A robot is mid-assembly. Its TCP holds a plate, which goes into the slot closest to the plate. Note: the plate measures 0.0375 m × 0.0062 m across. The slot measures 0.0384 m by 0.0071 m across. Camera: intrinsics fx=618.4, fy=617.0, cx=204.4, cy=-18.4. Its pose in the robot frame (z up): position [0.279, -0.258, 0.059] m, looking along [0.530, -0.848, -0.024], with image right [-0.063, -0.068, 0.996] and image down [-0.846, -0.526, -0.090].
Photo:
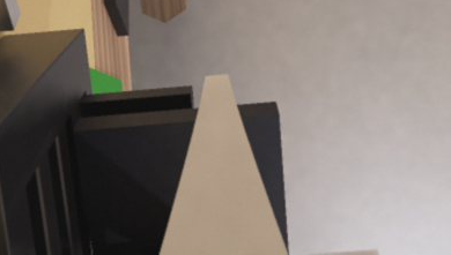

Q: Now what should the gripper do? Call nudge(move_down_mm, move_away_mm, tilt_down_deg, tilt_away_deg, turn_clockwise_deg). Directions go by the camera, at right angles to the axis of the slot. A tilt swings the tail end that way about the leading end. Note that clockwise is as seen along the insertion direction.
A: nudge(-0.2, -0.4, 0, 0, 6)

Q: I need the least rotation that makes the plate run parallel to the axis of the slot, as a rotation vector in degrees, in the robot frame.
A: [0, 0, 0]

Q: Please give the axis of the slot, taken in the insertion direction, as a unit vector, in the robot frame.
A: [0.00, 0.00, -1.00]

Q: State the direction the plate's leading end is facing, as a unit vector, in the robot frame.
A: [0.00, 0.00, -1.00]

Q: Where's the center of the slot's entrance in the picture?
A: [79, 196]

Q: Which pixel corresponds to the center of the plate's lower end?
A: [86, 196]

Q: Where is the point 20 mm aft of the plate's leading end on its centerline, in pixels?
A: [171, 189]

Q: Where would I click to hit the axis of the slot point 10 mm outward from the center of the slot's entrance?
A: [122, 192]

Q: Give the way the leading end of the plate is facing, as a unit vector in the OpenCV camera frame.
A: [-1.00, 0.09, 0.02]

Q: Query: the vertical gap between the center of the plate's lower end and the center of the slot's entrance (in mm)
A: 2

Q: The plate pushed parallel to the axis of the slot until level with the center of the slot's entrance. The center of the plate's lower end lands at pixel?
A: [80, 197]

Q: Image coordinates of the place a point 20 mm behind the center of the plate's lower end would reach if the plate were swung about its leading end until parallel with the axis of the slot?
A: [171, 189]
